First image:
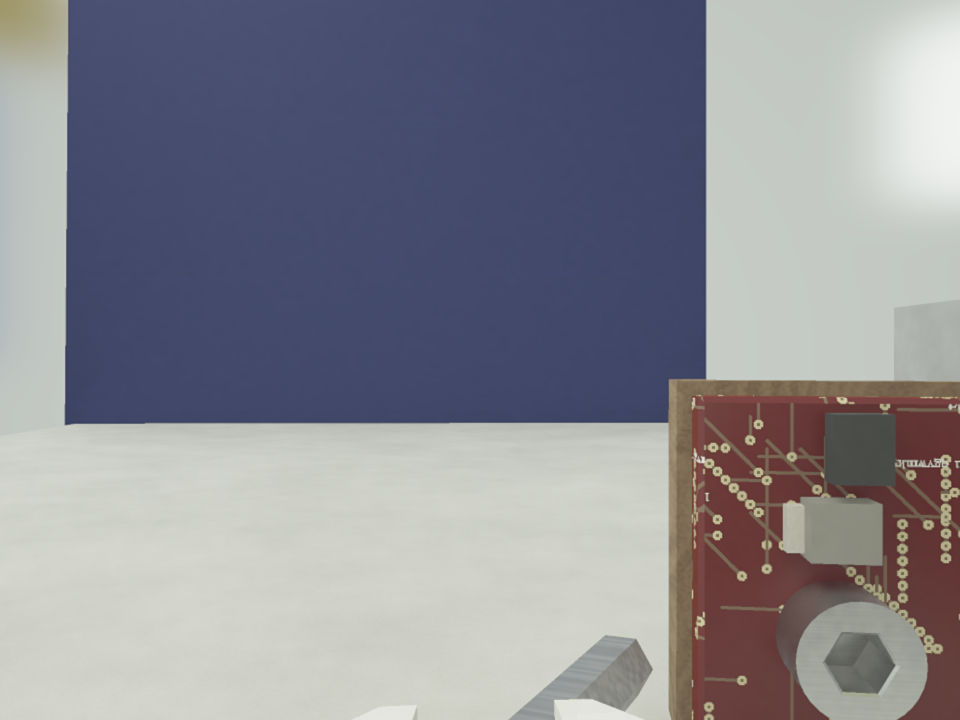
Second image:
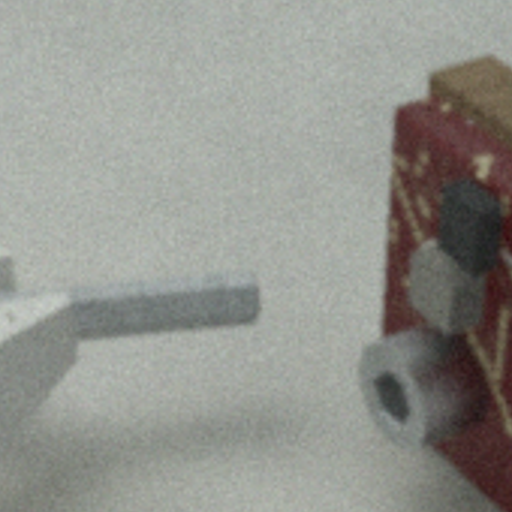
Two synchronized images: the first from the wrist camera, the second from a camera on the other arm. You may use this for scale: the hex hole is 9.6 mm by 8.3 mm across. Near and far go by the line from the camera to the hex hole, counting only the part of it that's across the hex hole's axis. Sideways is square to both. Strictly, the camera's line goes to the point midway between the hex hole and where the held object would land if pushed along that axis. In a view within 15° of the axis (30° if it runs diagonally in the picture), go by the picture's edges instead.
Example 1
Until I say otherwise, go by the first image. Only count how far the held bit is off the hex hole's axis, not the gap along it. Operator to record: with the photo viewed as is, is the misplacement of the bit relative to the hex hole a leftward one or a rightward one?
Leftward

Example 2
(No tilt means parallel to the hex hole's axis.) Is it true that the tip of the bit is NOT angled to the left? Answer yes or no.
yes

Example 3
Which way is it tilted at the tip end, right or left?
right

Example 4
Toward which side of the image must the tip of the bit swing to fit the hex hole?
Left

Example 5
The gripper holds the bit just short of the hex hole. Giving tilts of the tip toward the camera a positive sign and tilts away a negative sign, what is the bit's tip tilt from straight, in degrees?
-11°

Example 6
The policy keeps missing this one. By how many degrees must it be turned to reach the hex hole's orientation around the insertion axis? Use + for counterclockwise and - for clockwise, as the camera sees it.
-2°

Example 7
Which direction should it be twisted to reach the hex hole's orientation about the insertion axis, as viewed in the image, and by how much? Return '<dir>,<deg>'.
clockwise,2

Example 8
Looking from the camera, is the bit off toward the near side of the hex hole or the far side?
Near side

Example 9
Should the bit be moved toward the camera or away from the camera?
away from the camera
